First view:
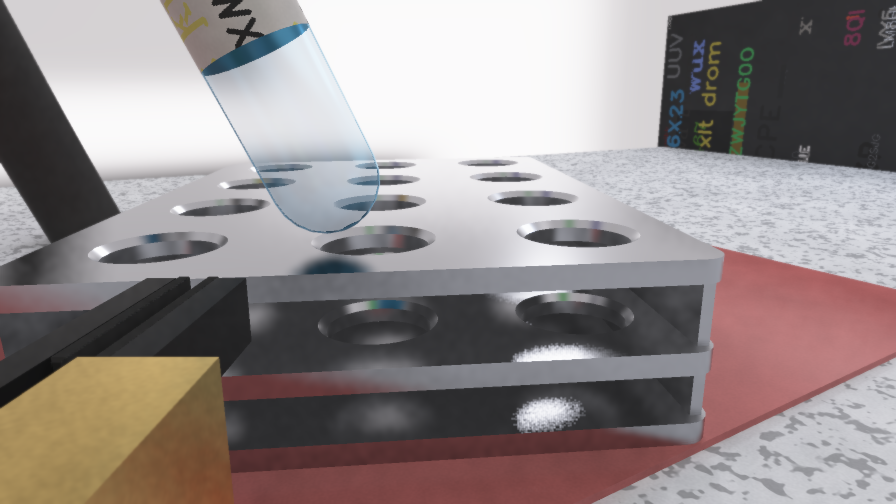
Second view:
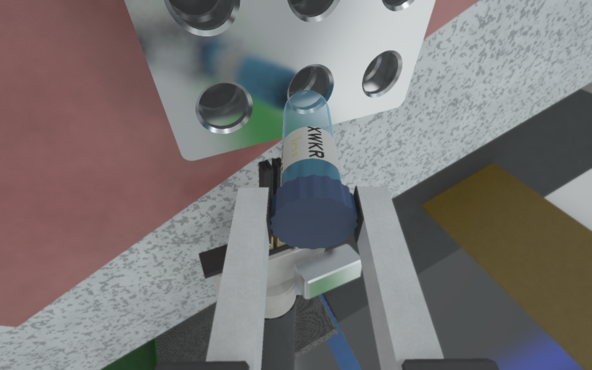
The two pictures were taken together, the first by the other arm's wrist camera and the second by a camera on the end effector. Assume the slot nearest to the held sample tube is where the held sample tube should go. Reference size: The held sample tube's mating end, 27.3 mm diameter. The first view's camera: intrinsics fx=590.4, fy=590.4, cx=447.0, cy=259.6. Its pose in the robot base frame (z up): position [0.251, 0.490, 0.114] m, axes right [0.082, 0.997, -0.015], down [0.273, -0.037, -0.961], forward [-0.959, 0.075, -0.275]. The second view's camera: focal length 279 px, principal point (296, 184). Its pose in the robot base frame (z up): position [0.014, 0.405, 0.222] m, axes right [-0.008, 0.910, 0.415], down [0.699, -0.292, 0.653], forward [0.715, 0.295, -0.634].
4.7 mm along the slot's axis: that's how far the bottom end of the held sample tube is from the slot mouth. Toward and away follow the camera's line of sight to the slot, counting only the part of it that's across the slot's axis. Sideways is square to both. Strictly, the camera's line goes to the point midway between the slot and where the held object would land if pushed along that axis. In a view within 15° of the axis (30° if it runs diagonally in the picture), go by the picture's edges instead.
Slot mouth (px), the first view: (374, 239)
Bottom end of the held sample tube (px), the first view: (349, 226)
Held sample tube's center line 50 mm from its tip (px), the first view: (248, 35)
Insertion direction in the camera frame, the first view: [0.01, 0.96, 0.27]
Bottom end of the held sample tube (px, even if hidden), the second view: (305, 102)
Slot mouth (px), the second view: (311, 90)
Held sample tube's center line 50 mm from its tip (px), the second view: (309, 153)
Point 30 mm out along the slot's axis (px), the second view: (335, 114)
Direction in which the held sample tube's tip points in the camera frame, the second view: [-0.01, -0.72, 0.70]
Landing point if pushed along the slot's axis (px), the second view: (302, 99)
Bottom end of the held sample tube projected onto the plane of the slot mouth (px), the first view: (351, 244)

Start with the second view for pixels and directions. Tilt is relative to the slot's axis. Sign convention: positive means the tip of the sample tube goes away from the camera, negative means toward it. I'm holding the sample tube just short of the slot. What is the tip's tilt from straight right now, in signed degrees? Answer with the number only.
16

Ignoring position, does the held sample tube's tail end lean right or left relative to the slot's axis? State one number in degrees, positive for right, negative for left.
-18

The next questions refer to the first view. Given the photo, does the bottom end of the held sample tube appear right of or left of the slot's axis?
Left
